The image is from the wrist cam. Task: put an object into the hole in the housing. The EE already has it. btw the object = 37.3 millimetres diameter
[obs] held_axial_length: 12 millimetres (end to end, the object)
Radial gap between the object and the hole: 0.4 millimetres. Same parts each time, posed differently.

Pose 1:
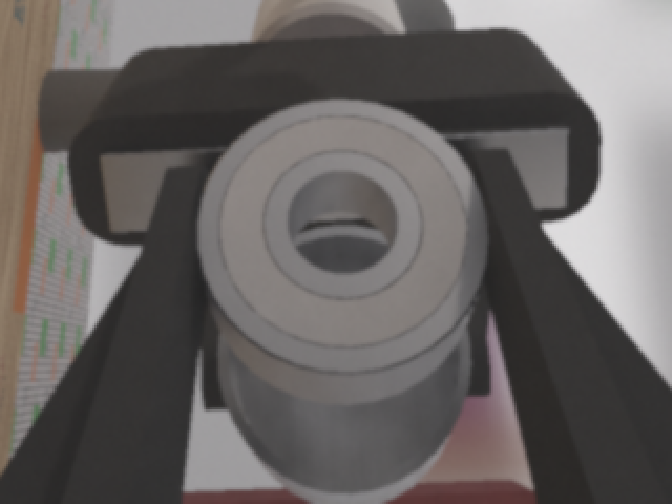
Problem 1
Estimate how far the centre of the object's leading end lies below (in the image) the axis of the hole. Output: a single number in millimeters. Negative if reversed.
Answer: -4.0

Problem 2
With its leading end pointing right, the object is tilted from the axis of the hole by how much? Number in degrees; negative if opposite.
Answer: -3

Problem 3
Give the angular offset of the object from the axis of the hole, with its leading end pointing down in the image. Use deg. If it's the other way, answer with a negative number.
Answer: 4

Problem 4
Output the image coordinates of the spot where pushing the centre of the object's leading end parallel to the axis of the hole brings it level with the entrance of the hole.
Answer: (344, 322)

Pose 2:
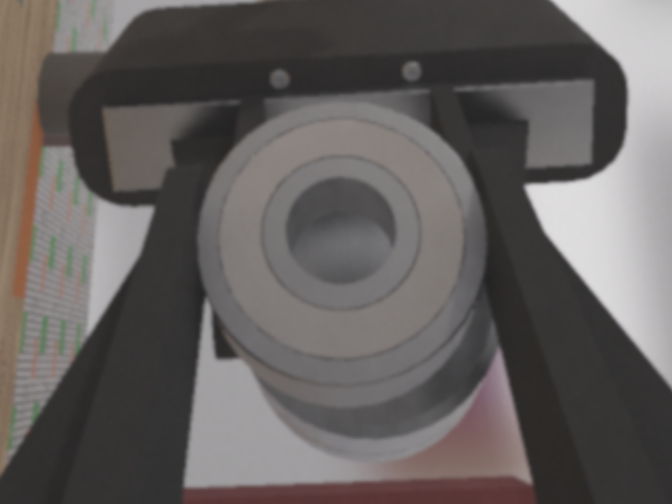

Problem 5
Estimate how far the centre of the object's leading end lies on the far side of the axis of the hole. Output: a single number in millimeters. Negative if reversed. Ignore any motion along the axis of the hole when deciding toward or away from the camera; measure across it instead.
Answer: -0.7

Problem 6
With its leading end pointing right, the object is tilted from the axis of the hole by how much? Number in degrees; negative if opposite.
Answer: 0

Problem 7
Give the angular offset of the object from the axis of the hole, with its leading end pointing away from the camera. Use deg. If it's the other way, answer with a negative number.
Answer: 0

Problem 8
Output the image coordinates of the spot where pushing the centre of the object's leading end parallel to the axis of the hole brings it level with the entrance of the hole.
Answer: (344, 290)

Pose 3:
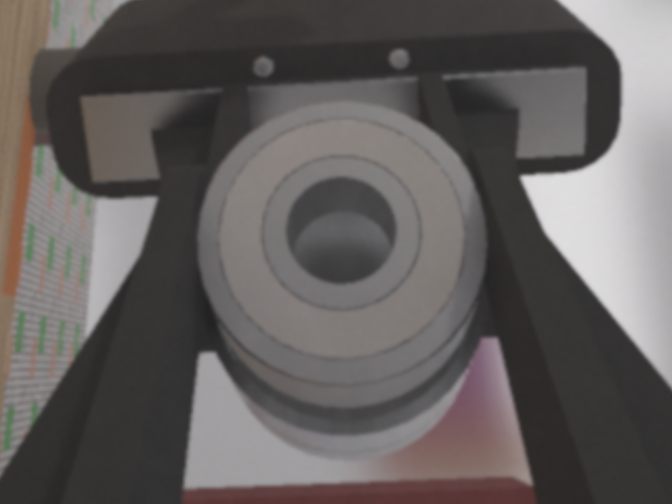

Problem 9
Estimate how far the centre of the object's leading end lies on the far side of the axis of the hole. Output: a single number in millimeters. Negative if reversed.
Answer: 0.0

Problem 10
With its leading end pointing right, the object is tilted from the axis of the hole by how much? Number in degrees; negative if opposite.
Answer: 0

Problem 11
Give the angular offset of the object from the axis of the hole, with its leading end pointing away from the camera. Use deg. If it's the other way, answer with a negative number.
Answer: 0

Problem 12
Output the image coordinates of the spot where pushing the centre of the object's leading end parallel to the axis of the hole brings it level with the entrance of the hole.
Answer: (343, 275)

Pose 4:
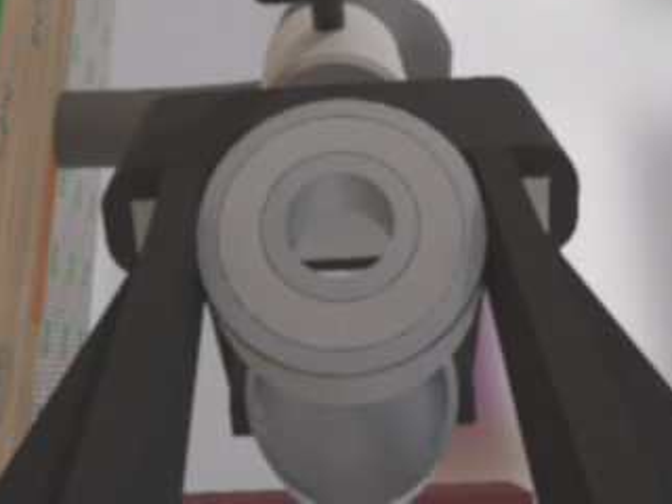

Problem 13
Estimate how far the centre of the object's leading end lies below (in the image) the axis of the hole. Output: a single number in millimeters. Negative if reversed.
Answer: -3.5

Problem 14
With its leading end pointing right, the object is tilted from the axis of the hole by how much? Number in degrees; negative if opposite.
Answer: 2

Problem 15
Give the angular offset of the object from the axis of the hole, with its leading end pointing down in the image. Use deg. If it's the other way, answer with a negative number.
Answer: 3

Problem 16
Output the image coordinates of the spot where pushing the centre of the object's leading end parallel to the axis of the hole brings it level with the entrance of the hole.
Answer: (350, 367)

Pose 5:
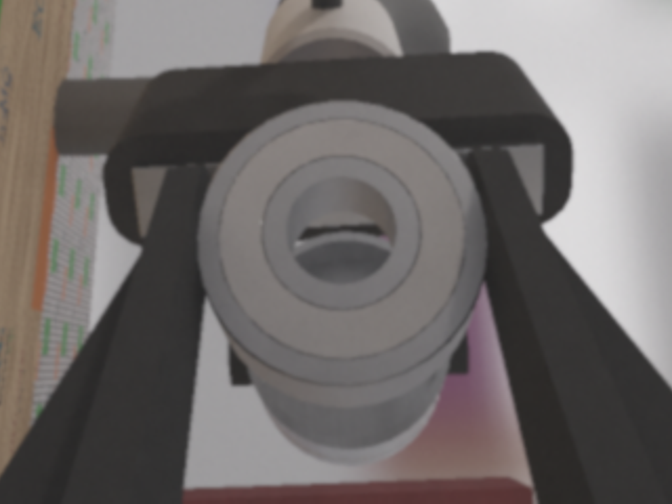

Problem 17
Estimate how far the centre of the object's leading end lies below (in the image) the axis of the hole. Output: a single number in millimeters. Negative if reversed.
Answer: 5.8

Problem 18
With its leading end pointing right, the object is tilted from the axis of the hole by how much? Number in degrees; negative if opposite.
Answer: 0

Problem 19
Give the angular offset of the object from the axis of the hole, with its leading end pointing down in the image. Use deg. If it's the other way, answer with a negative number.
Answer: 0

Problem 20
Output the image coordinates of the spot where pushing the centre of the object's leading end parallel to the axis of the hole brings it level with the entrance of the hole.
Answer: (349, 363)

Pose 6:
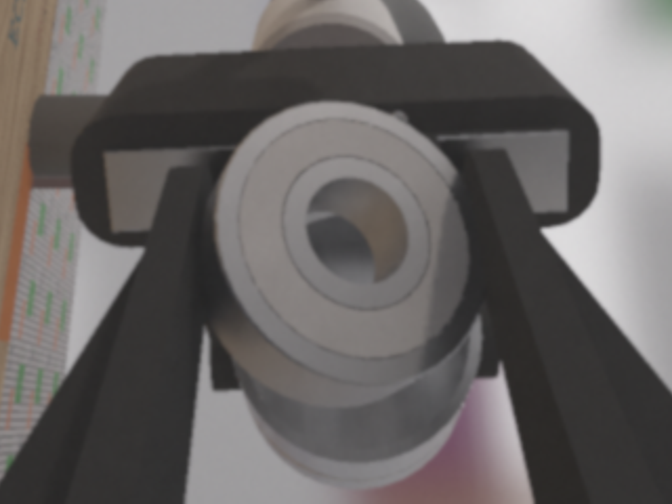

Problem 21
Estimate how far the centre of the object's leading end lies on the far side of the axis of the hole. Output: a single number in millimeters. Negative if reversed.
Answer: -1.1

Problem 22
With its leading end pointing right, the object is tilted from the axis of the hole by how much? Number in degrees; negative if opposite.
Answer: -20

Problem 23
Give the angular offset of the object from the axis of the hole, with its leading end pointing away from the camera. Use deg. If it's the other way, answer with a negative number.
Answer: 2

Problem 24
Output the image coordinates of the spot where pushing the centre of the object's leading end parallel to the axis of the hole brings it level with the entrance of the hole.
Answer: (330, 327)
